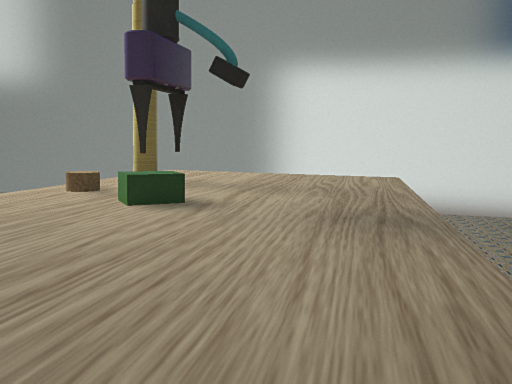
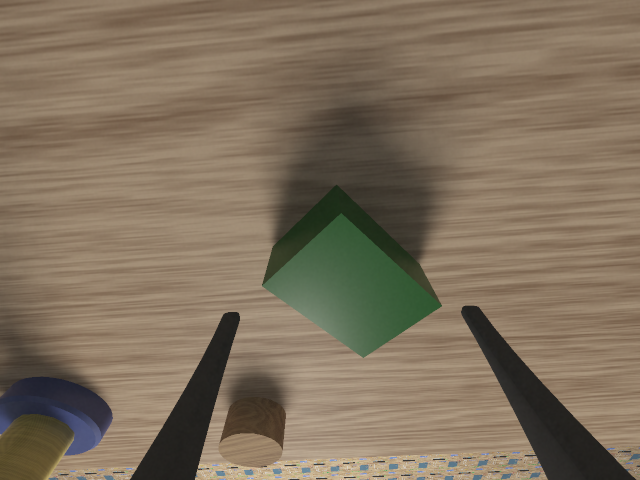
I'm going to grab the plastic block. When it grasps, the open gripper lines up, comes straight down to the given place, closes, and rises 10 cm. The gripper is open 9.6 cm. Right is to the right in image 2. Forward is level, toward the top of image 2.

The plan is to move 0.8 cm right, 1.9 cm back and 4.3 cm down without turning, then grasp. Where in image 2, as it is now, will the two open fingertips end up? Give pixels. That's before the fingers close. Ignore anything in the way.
[273, 288] and [435, 284]

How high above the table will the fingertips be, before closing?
2.6 cm

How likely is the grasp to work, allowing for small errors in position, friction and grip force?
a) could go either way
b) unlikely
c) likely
c

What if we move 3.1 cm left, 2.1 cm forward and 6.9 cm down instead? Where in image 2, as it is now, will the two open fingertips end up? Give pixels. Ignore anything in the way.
[211, 209] and [370, 204]

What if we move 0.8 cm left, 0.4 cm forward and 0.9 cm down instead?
[225, 294] and [436, 289]

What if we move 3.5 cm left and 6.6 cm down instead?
[208, 242] and [360, 237]

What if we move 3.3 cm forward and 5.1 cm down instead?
[254, 202] and [435, 196]

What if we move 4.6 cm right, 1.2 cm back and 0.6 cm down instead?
[342, 327] and [547, 321]

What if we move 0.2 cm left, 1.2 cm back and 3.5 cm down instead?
[254, 287] and [427, 282]

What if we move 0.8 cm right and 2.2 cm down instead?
[265, 284] and [457, 278]
